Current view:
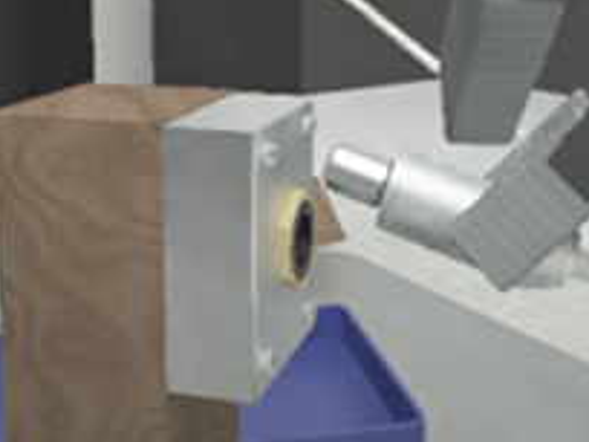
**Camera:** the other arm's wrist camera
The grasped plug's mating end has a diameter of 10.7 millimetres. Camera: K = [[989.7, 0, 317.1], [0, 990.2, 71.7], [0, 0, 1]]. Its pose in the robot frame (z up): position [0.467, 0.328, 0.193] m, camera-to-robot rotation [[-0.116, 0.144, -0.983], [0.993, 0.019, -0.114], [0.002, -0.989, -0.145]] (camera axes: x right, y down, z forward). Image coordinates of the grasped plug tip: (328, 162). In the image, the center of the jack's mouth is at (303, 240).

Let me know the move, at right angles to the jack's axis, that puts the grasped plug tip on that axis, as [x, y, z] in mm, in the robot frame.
[7.0, -1.2, -14.8]
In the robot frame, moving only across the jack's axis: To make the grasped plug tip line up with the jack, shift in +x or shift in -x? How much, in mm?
7.0 mm +x
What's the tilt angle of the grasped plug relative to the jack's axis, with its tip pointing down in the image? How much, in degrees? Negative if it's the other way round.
-17
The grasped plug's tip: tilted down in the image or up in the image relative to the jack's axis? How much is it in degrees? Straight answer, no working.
17° up
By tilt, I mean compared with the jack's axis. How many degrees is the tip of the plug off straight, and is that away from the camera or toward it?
5°, toward the camera
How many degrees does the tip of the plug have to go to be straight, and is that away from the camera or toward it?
5°, away from the camera
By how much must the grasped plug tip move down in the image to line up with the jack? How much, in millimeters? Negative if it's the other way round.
16.2
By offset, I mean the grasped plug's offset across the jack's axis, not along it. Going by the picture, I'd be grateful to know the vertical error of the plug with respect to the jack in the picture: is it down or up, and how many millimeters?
Up, 16.2 mm
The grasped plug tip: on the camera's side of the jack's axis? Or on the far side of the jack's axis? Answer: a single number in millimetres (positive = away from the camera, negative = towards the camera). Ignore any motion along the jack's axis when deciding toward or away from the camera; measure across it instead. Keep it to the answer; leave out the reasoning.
2.6
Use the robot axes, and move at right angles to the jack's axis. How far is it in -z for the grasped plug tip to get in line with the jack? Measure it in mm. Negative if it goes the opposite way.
14.8
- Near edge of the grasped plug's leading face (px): (325, 161)
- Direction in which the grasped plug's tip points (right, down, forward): [-0.91, -0.35, 0.21]
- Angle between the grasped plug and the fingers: 65°
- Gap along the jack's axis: 3.4 mm
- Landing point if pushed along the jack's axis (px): (313, 161)
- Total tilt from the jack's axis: 18°
